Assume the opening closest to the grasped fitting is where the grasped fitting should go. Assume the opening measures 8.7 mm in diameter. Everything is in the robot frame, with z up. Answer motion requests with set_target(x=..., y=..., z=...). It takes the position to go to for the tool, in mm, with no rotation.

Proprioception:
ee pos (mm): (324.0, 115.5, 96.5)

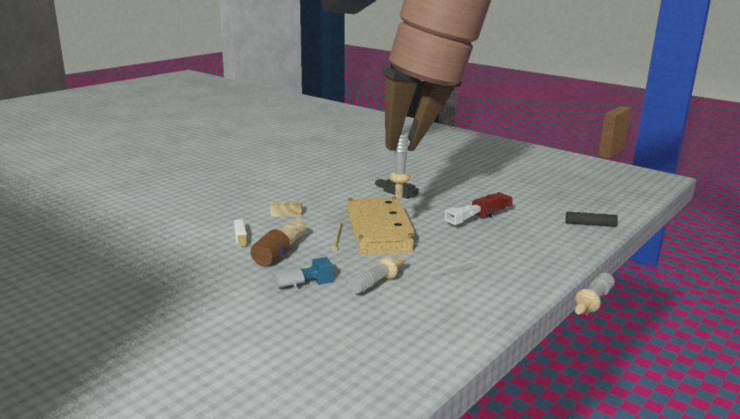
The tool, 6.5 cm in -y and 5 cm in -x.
set_target(x=274.0, y=50.5, z=96.5)
